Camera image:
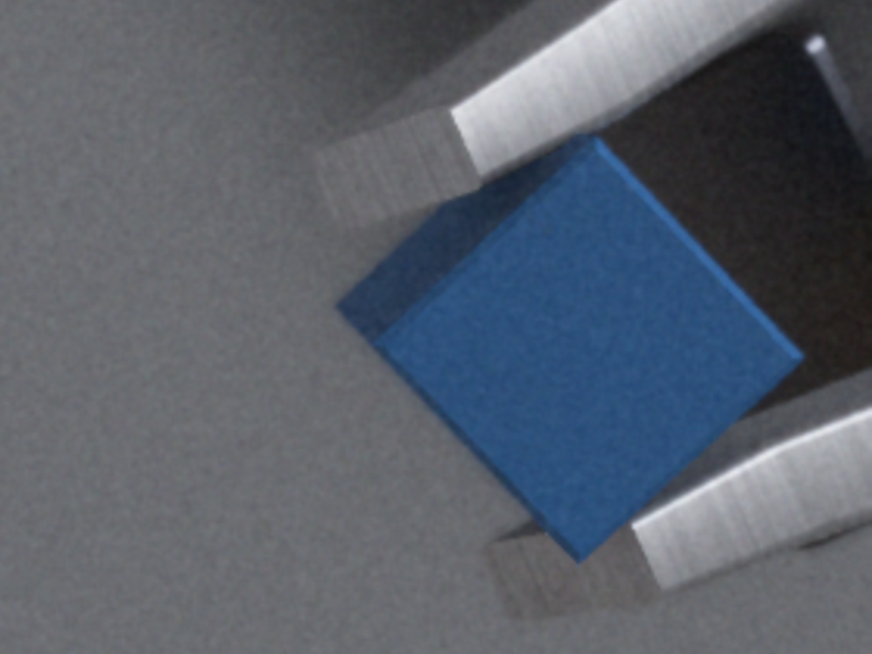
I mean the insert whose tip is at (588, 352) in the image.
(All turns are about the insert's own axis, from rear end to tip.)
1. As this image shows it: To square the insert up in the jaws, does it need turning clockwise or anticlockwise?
clockwise
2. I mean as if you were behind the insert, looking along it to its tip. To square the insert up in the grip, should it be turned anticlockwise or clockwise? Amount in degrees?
19.4° anticlockwise
